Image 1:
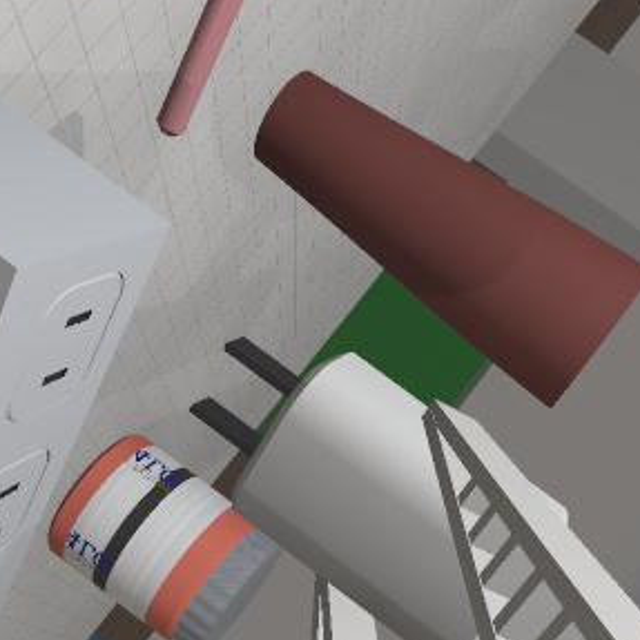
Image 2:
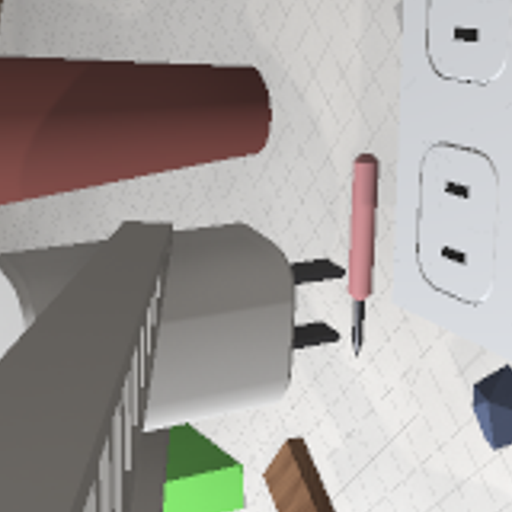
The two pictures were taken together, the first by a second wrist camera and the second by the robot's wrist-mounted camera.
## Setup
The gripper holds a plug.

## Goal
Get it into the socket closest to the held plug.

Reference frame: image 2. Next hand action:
Roll the plug 5 degrees anticlockwise, as seen from its tail end. Shift the plug 11 mm toward the top of the picture and 6 mm toward the viewer. Then guide it straight in.
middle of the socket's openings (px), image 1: (66, 348)
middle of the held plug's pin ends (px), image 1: (214, 372)
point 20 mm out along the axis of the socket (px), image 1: (157, 416)
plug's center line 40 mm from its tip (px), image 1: (406, 515)
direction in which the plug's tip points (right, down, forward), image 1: [-0.80, -0.60, 0.08]
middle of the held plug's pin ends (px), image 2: (334, 299)
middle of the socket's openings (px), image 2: (455, 222)
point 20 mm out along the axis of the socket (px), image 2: (366, 235)
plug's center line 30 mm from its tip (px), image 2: (186, 324)
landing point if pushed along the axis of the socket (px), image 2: (443, 280)
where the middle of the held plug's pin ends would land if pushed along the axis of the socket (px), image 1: (99, 287)
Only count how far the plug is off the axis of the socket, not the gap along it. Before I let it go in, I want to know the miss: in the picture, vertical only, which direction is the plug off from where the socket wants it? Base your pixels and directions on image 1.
Up
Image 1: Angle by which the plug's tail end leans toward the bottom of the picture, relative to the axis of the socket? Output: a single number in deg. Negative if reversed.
0
